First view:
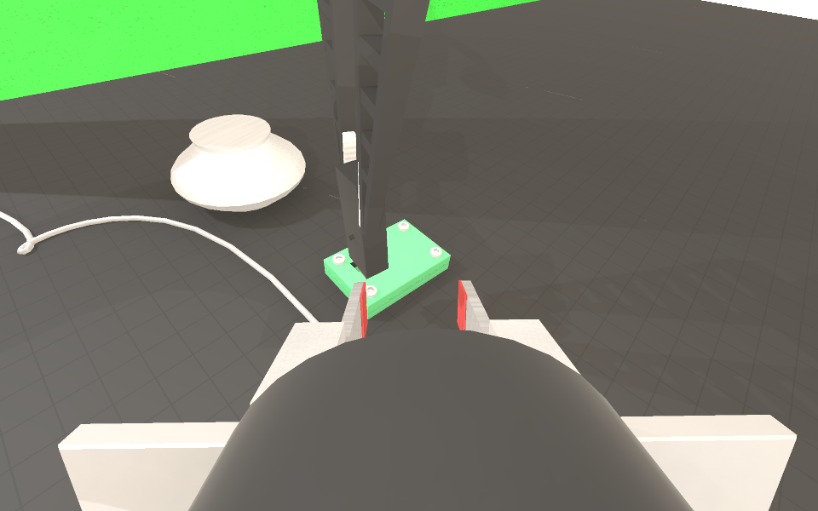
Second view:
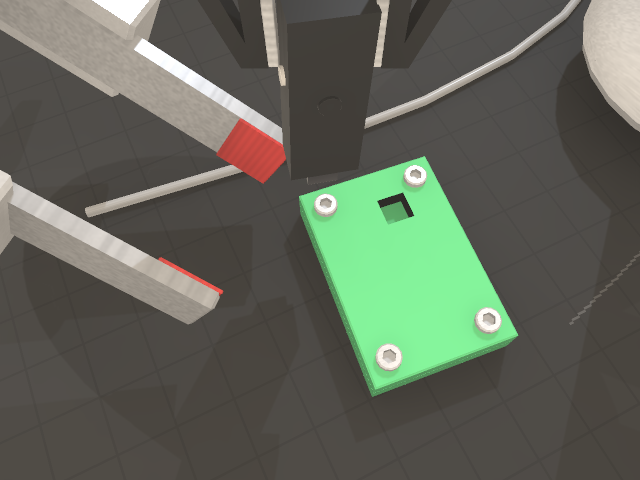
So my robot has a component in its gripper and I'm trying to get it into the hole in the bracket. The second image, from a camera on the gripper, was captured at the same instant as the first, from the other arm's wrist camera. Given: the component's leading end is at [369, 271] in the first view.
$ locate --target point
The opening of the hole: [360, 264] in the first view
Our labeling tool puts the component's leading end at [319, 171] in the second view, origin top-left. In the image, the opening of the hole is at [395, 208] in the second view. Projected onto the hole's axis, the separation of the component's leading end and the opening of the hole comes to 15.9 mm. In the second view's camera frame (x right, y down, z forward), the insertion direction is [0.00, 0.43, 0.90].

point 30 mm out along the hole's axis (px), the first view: [359, 216]
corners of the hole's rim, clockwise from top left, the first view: [349, 263], [362, 256], [371, 265], [358, 272]
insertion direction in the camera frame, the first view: [-0.06, 0.72, 0.69]
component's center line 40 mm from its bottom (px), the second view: [326, 35]
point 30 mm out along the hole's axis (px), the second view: [411, 141]
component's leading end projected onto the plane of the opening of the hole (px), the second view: [320, 203]
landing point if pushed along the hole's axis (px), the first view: [369, 295]

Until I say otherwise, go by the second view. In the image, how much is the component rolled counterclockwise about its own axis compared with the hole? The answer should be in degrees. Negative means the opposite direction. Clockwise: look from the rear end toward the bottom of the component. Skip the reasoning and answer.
-7.4

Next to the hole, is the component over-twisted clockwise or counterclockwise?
clockwise

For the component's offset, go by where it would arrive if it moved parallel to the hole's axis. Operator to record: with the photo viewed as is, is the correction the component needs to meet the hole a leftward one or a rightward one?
Rightward

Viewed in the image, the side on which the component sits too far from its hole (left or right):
Left

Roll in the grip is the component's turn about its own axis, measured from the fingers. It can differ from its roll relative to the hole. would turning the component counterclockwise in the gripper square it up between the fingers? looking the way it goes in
no

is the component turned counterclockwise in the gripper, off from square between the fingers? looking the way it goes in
yes

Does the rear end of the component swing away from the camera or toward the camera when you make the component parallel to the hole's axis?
toward
